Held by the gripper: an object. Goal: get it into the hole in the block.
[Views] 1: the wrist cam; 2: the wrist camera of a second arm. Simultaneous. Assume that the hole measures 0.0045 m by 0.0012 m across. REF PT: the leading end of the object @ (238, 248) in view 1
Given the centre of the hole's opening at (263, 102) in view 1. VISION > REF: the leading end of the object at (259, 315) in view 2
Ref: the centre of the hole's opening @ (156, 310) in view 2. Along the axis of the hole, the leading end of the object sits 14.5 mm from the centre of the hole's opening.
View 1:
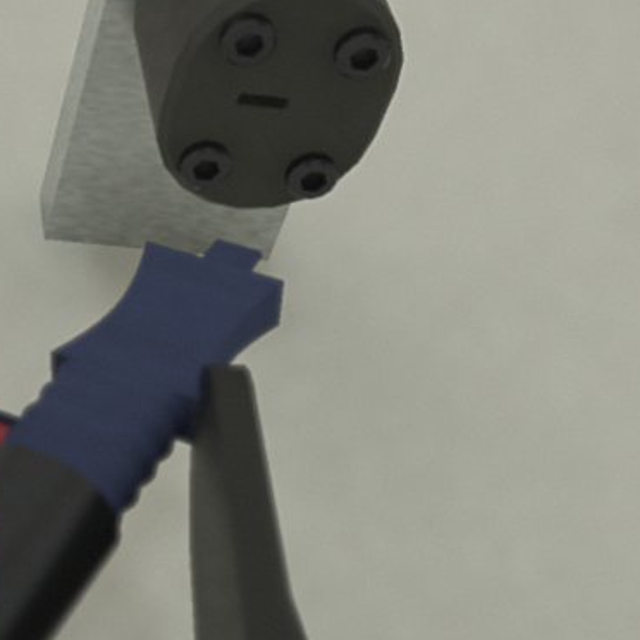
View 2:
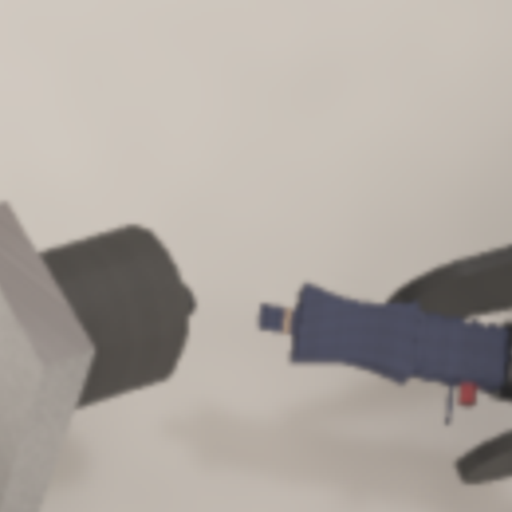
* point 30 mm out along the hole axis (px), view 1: (343, 368)
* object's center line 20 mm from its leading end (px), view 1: (123, 397)
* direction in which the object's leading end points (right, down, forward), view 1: [0.50, -0.53, 0.69]
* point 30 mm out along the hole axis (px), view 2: (351, 248)
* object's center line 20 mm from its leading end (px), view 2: (410, 343)
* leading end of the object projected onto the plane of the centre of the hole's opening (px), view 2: (163, 346)
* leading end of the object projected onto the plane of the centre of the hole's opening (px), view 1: (209, 131)
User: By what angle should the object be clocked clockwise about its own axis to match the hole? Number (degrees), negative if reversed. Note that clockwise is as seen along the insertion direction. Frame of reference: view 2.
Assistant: 13
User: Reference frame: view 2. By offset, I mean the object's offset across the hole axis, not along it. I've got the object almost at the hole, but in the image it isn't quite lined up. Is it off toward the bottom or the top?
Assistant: bottom
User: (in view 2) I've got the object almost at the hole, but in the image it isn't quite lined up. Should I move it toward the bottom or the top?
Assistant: top
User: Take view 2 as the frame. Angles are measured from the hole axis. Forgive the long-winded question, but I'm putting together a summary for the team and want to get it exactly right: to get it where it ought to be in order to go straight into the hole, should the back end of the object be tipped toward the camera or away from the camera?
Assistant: Away
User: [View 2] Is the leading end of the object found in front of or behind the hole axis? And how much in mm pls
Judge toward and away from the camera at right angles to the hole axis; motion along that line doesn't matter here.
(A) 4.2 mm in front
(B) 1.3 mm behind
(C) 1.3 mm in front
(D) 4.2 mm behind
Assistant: B
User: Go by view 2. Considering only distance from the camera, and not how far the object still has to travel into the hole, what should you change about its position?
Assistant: Move it closer to the camera
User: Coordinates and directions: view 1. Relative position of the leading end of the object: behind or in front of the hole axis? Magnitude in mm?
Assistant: behind, 1.3 mm
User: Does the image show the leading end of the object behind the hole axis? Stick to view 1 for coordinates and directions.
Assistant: yes
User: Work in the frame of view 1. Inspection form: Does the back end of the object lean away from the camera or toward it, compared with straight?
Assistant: The back end leans 18° toward the camera.
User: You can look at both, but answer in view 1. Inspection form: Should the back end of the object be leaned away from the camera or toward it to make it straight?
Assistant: The back end should be leaned 18° away from the camera.
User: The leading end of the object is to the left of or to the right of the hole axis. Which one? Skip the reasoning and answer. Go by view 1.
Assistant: left
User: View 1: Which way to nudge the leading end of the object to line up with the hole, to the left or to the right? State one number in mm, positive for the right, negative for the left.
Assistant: 4.9
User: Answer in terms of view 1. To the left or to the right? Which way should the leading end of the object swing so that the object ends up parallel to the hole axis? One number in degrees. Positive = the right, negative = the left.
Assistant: -29
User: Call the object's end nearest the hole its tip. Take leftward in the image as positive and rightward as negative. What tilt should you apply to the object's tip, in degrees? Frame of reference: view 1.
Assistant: 29°
